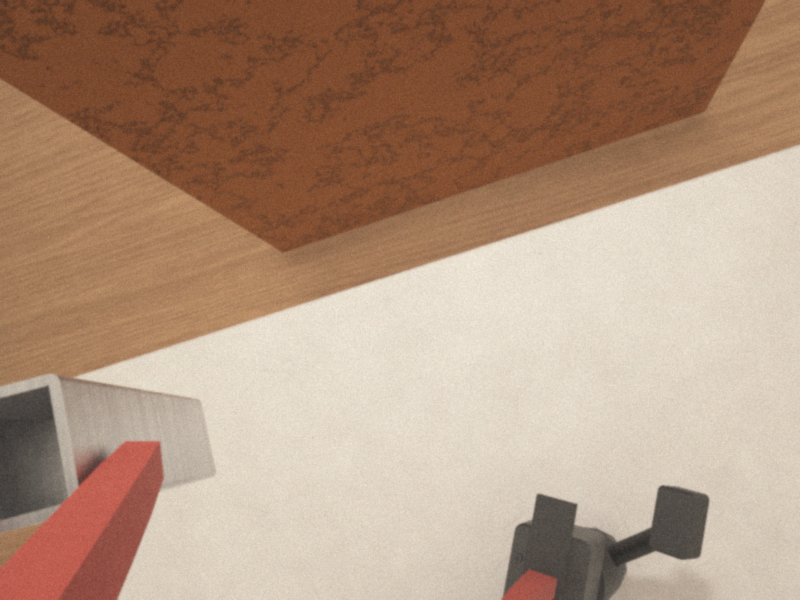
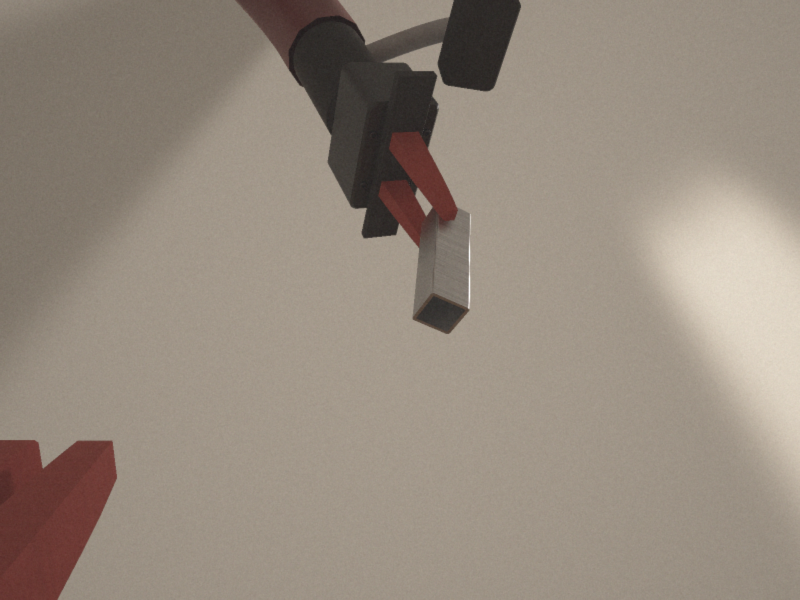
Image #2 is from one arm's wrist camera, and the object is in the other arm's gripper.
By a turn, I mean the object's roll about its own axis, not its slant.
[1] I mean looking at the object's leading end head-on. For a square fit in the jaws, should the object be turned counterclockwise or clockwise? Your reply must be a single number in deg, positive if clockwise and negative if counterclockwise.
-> -16
